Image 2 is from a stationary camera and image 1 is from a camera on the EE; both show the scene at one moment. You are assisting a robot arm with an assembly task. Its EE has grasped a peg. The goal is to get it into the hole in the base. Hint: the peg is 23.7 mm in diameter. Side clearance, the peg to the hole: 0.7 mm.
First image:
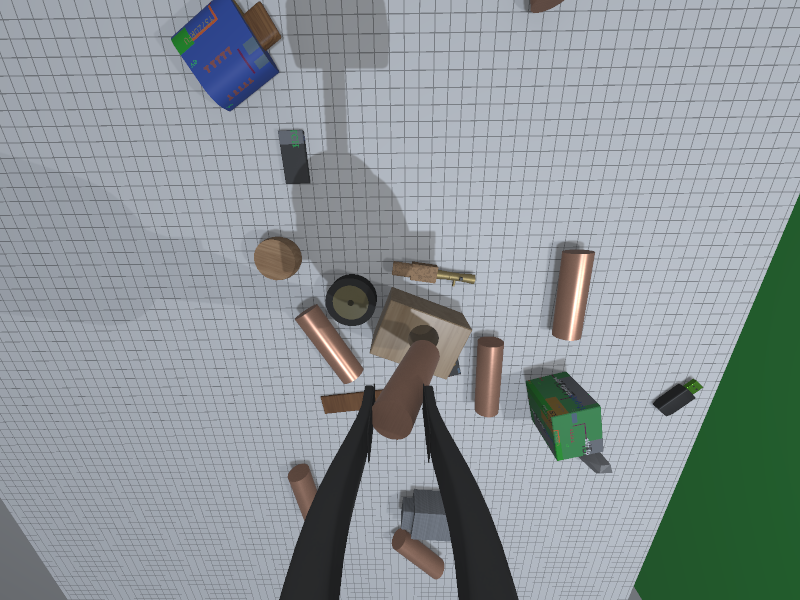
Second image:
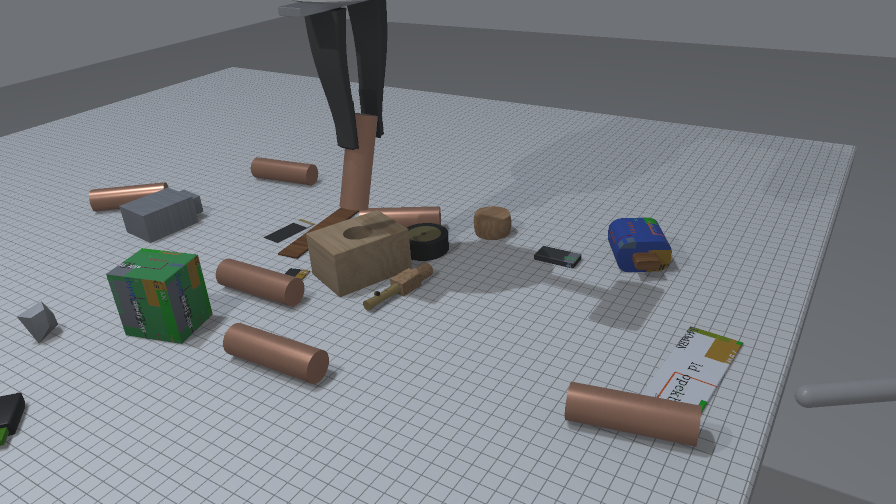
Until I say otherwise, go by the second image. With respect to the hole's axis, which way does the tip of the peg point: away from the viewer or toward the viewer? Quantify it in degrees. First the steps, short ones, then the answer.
If it were straight, the peg would be seen about 66° from end-on
It's seen about 79° from end-on
Its rear end leans 79 - 66 = 13° away from the viewer, so its tip points toward the viewer
Answer: Toward, 13°
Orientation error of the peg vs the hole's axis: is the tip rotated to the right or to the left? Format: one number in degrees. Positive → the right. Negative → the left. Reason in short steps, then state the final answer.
Tip at [353, 207]
50 mm back along its center line: [359, 147]
If it were straight, that would be at [346, 150]
The difference has a component of 13.3 px to the right
At about 1.26 px/mm, that's 13.3 / 1.26 = 10.6 mm
Its rear end leans asin(10.6 / 50) = 12° that way, so its tip points to the left
Answer: -12
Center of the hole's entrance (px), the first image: [423, 338]
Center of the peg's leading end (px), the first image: [424, 354]
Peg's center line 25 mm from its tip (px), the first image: [415, 371]
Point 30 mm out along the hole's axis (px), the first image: [426, 356]
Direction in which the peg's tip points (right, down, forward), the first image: [0.30, -0.32, 0.90]
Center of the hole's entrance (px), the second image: [357, 232]
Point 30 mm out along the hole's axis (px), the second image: [353, 200]
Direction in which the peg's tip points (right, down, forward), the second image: [-0.13, 0.96, 0.24]
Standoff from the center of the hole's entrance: 22.4 mm
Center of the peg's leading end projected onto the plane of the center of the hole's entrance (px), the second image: [356, 231]
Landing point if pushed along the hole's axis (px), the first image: [421, 341]
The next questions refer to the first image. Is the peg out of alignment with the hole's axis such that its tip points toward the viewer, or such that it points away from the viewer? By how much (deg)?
Away, 4°
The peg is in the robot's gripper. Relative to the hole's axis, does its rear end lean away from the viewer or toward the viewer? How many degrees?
Toward, 4°
